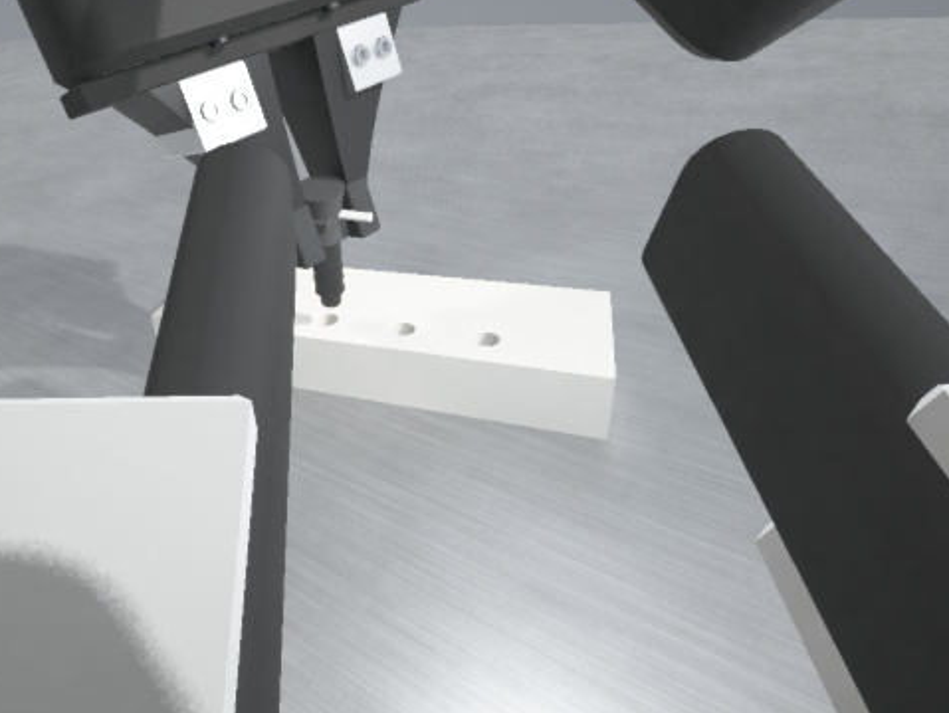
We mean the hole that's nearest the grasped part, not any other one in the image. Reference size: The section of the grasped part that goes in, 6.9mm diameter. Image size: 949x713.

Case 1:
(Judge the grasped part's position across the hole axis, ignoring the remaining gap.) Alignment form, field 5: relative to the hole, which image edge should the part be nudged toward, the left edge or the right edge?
Left edge
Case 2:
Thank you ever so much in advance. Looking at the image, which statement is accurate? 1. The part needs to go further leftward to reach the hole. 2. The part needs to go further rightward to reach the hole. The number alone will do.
1
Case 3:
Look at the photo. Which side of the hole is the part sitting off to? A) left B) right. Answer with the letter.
B
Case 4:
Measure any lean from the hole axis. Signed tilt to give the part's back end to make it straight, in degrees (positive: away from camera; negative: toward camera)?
+10°
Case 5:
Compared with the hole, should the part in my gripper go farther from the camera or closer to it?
It should go farther from the camera.
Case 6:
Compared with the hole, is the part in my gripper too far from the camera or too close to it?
It's too close to the camera.
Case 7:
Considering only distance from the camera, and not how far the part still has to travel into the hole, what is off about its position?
It is too close to the camera
